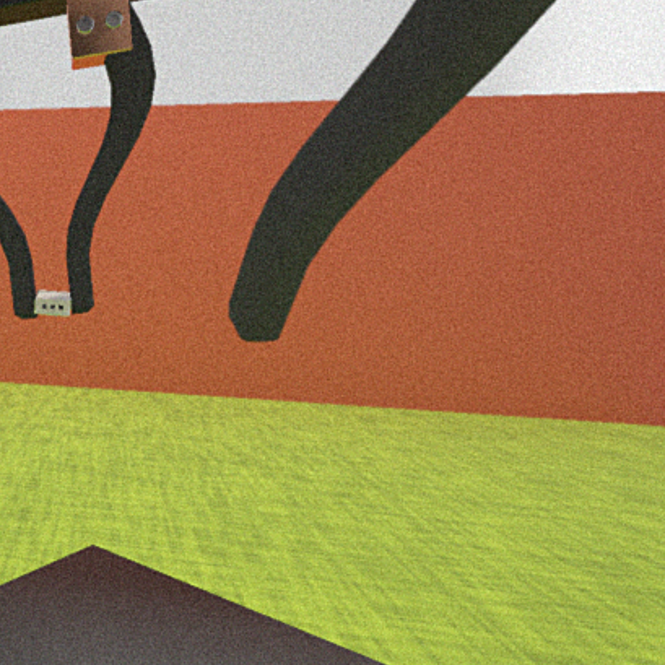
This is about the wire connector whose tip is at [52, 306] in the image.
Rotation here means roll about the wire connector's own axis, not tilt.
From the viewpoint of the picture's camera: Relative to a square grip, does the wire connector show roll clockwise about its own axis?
yes
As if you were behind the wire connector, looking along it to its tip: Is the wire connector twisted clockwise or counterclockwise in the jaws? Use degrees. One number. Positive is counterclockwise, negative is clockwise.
11
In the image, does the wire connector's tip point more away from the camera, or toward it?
toward
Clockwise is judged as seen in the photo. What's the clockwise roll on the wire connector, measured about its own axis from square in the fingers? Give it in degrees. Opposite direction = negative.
11
